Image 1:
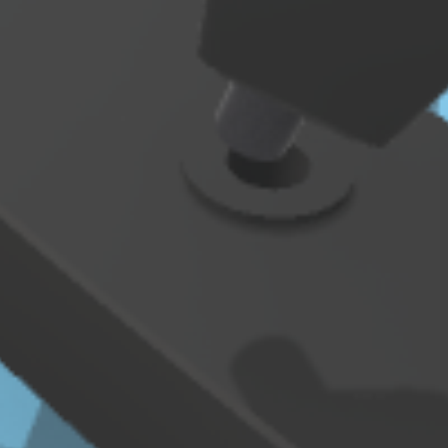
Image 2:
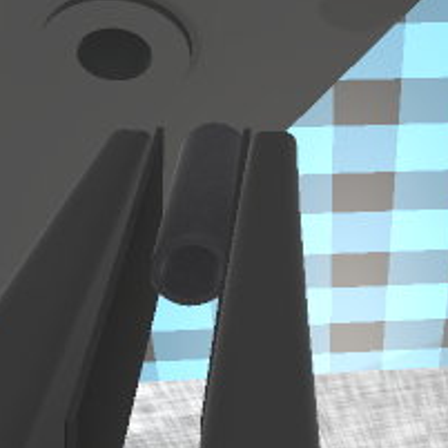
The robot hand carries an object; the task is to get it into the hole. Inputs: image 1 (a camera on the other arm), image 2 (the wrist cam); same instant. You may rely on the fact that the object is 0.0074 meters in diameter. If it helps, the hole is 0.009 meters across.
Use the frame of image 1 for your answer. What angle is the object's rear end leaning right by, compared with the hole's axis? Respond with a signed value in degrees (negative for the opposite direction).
17
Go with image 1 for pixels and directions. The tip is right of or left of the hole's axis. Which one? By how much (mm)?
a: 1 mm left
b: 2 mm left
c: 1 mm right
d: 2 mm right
b
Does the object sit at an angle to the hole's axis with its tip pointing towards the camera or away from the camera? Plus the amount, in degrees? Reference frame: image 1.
away, 2°
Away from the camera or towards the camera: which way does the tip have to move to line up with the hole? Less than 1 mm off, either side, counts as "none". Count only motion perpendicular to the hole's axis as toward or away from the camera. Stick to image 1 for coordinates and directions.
away
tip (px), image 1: [251, 133]
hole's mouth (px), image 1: [268, 163]
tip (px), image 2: [214, 153]
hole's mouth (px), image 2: [114, 54]
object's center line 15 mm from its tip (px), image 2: [192, 267]
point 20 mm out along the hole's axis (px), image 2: [65, 216]
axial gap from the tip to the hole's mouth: 13 mm
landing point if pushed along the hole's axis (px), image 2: [228, 56]
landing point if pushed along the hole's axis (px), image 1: [238, 241]
